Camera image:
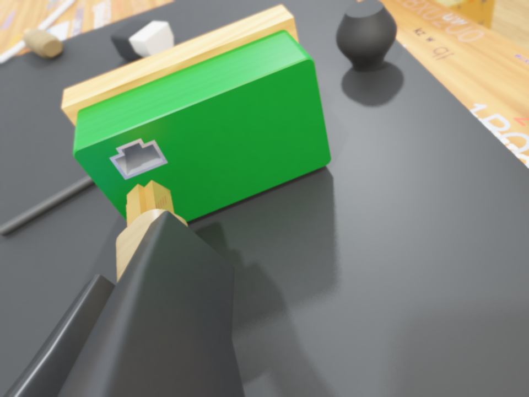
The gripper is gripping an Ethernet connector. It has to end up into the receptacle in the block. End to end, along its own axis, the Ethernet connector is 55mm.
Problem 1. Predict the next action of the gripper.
Twist the Ethernet connector 26° clockwise, as seen from its tail end. Shift the Ethernet connector 1.3 mm left and 3.9 mm toward the camera. Then slide it straight in.
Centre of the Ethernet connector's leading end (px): (148, 197)
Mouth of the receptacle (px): (139, 160)
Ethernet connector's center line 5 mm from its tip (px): (149, 208)
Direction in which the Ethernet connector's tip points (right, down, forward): [-0.29, -0.66, 0.69]
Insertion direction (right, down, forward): [-0.29, -0.66, 0.69]
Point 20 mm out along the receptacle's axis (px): (143, 203)
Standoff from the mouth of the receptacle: 13.3 mm
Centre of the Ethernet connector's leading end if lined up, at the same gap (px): (142, 187)
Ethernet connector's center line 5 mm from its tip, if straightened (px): (149, 208)
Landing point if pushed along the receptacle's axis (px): (144, 169)
